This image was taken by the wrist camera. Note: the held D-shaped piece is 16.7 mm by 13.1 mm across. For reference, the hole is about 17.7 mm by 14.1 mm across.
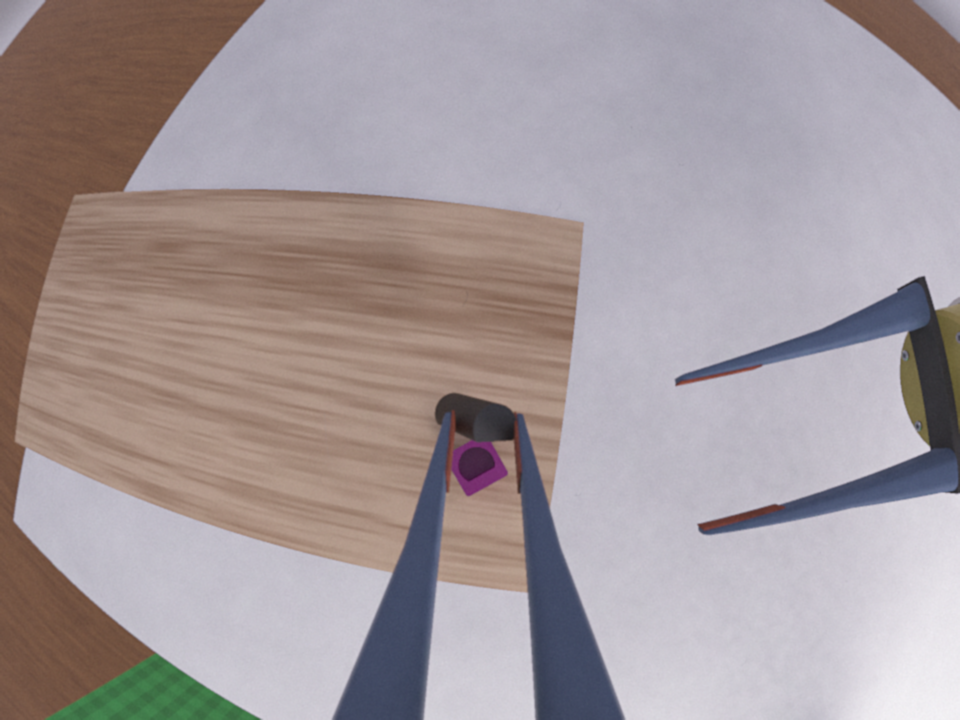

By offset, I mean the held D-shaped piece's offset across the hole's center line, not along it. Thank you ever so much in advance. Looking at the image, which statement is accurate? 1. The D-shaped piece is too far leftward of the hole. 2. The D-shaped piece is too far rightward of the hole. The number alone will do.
1
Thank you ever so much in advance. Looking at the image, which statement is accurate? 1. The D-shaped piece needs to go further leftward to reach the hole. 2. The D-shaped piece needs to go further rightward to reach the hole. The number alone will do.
2
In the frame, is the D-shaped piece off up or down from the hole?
up
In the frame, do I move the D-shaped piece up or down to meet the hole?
down
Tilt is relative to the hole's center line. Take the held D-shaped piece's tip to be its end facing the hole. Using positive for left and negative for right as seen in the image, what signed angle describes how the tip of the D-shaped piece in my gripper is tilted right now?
24.6°
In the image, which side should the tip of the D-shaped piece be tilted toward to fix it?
Right
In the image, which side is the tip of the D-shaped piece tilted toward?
Left
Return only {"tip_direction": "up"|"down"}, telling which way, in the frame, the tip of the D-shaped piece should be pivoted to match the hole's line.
{"tip_direction": "down"}
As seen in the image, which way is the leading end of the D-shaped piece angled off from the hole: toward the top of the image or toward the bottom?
top
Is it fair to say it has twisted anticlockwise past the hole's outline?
No
